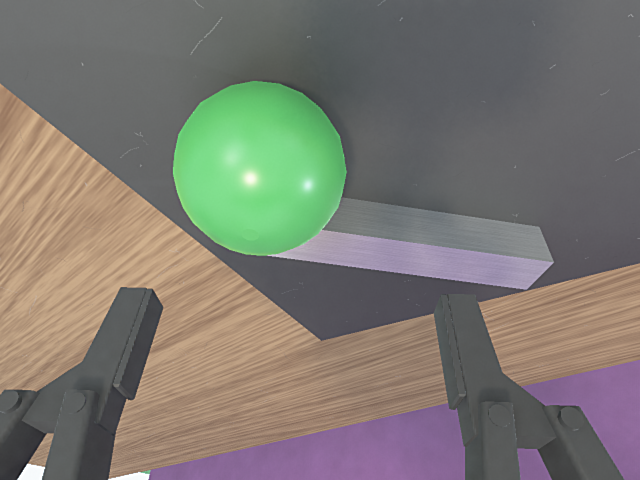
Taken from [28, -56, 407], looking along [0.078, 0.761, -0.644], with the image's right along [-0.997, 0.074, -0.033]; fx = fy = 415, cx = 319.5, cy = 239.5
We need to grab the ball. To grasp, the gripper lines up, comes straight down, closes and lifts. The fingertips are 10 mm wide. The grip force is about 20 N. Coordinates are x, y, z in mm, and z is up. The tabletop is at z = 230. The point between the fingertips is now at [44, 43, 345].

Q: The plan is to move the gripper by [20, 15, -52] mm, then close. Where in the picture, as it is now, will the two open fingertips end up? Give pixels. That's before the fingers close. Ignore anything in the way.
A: [160, 205] and [358, 208]

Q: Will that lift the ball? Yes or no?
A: No
